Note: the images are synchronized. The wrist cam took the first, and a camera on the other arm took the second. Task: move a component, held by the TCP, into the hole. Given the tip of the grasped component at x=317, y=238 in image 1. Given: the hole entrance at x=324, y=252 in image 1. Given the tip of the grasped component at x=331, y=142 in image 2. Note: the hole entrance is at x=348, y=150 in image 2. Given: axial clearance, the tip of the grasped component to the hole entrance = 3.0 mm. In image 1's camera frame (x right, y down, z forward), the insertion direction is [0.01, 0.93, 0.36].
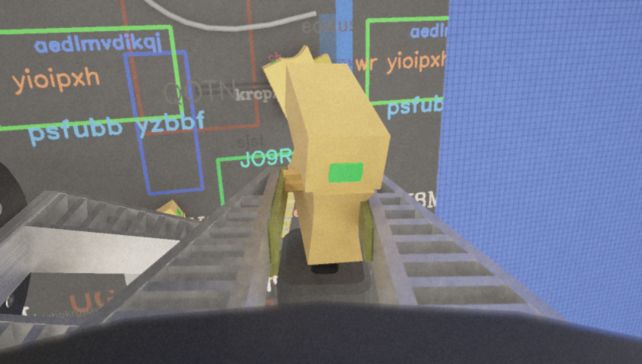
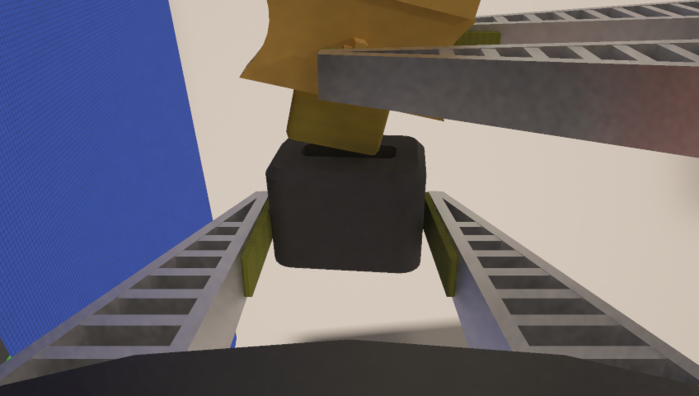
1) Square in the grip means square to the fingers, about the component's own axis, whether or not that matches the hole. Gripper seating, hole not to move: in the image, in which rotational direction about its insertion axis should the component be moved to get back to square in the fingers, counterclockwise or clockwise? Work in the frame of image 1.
Clockwise
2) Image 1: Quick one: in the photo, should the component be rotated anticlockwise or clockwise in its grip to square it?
It should be rotated clockwise in its grip.
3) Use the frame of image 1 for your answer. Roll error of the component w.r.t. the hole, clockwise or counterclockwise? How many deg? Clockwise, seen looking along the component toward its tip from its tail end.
counterclockwise, 10°
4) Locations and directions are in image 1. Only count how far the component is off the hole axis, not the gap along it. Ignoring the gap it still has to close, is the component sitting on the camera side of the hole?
No
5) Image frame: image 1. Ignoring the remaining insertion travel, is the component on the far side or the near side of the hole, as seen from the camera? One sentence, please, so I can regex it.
It is on the far side.
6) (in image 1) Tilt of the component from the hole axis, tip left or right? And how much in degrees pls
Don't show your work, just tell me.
left, 5°
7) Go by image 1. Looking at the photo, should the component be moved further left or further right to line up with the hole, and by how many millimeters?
Further right, 2 mm
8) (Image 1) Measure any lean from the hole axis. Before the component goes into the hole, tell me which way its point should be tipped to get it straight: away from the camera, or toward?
Toward
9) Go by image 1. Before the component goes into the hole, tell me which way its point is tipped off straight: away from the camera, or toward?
Away
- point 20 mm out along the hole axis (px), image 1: x=323, y=195
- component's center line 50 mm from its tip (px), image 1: x=330, y=97
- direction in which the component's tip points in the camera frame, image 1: [-0.07, 0.82, 0.57]
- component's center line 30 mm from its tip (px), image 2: x=360, y=19
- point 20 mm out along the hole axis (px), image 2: x=347, y=73
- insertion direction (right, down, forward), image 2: [0.02, 0.88, 0.48]
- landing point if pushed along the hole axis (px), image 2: x=332, y=153
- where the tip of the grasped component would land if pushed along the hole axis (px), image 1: x=317, y=246
